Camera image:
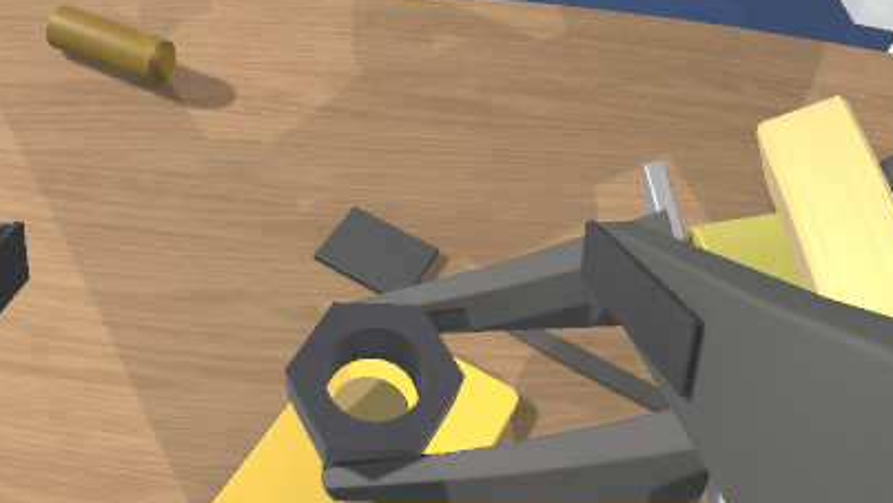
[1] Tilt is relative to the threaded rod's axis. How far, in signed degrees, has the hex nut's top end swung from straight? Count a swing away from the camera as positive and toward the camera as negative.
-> -7.2°
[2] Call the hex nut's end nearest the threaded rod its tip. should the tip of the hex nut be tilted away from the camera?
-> no
